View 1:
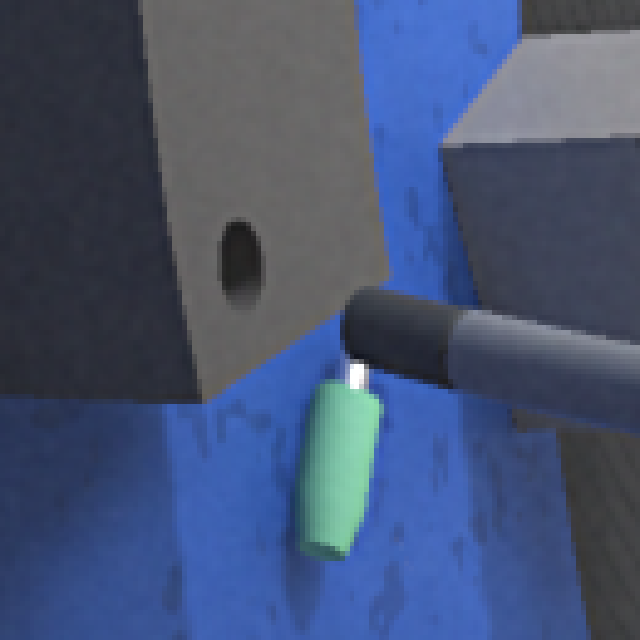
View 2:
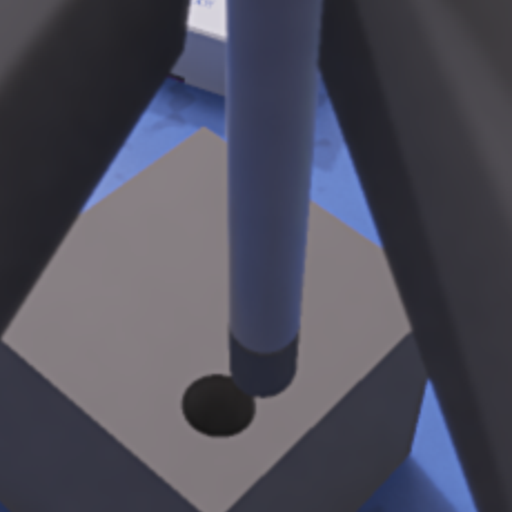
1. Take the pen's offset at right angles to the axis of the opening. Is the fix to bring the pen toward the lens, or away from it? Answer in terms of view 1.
Toward the lens, 1.3 mm.
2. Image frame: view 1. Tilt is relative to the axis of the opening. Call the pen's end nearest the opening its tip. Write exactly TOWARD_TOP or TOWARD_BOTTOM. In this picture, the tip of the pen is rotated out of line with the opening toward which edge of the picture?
TOWARD_TOP
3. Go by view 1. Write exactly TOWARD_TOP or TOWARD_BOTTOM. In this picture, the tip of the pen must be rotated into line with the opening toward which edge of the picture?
TOWARD_BOTTOM
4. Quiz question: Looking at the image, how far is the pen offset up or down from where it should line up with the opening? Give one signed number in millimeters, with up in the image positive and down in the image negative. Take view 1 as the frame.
-5.5 mm
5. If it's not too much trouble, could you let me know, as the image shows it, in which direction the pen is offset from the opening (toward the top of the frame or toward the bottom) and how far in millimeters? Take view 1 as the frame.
Toward the bottom of the frame, 5.5 mm
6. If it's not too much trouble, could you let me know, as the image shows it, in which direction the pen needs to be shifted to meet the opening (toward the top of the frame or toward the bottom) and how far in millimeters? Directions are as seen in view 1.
Toward the top of the frame, 5.5 mm
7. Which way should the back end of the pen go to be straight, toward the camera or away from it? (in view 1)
Away from the camera, by 13.0°.
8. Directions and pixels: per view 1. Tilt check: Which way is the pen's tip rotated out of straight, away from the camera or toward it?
The tip is rotated 13.0° away from the camera.
